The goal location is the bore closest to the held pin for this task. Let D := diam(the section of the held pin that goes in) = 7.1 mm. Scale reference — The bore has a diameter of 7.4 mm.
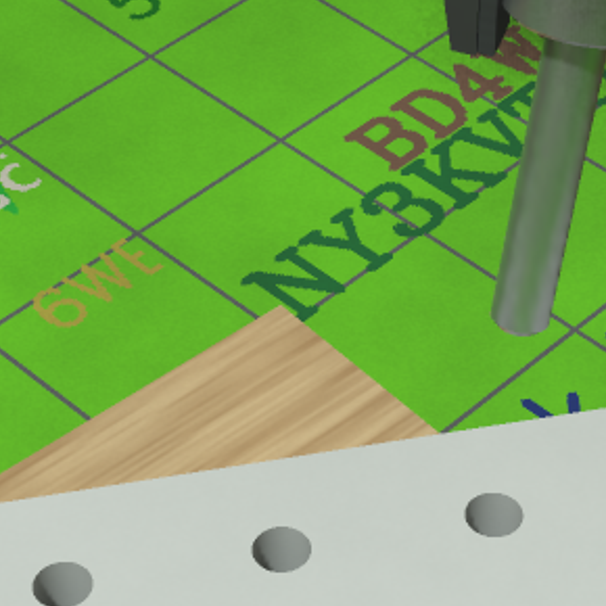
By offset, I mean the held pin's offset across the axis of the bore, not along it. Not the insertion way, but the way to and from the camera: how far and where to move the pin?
7.8 mm closer to the camera

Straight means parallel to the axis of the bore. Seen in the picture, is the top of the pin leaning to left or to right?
right

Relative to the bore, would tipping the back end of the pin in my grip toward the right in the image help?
No

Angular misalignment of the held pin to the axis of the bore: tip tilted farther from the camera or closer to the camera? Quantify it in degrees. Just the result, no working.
15.8° closer

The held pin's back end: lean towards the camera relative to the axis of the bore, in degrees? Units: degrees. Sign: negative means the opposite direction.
-15.8
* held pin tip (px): (518, 325)
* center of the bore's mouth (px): (493, 514)
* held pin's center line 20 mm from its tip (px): (550, 171)
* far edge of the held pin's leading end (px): (518, 314)
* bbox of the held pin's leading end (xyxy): [496, 314, 539, 336]
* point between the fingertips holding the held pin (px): (579, 58)
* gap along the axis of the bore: 25.7 mm
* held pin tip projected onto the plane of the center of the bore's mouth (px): (506, 469)
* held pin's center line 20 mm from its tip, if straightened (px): (529, 195)
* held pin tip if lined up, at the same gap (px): (505, 371)
